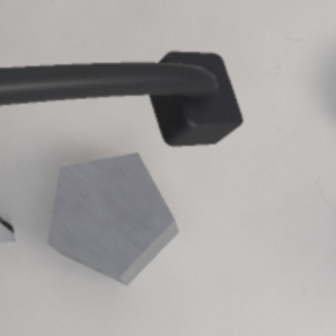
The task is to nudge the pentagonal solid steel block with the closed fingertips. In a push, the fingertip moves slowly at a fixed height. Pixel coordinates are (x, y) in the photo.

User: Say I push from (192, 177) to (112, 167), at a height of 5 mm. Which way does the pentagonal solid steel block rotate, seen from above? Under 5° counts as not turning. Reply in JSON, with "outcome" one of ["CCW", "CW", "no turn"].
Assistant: {"outcome": "CCW"}
